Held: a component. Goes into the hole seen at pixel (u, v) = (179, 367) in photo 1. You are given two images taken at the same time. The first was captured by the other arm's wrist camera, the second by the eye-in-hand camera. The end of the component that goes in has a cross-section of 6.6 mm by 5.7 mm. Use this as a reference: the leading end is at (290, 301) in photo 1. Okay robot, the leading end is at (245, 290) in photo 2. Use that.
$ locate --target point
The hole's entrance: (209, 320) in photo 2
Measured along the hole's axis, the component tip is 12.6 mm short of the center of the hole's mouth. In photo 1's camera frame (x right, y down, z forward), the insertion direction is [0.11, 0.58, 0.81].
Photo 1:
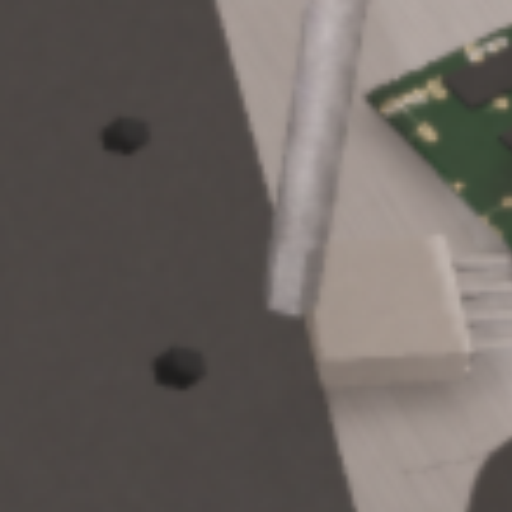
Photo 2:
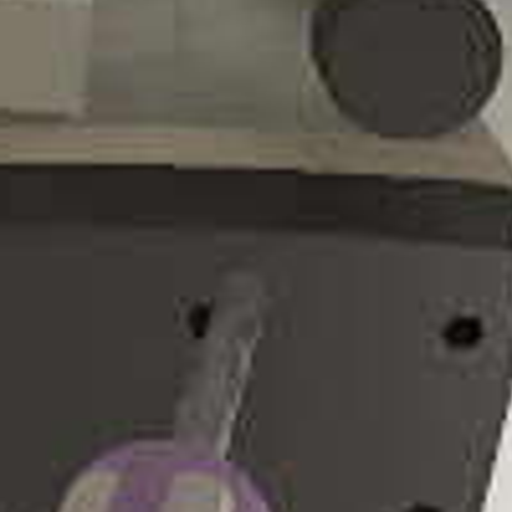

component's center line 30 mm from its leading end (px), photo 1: (324, 81)
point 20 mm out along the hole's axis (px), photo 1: (166, 262)
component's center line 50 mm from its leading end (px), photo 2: (199, 435)
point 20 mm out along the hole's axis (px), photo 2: (219, 396)
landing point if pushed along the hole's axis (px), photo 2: (236, 245)
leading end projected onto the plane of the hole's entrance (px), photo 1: (293, 367)
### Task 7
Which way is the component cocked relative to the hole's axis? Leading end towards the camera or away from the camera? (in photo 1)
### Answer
towards
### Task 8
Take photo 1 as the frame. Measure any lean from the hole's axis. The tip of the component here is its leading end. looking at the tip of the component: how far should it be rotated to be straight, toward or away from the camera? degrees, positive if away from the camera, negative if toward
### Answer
+14°
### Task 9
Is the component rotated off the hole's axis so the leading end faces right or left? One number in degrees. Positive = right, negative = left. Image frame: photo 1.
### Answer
-10
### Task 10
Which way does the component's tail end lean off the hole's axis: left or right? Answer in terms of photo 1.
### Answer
right
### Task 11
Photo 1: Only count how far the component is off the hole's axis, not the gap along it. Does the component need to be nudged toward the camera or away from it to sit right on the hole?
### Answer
Away from it
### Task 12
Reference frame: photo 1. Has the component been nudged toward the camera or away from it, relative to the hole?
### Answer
Toward it
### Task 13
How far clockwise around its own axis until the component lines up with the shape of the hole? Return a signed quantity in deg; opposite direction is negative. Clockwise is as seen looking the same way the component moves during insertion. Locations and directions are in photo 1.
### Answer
0
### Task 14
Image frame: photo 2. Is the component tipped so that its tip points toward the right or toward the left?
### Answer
Its tip points toward the right.
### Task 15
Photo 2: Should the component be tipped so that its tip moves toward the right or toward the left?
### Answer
Its tip should move toward the left.
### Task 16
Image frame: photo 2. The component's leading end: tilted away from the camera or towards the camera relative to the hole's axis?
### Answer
away
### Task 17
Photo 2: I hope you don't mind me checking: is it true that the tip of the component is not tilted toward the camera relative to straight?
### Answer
Yes
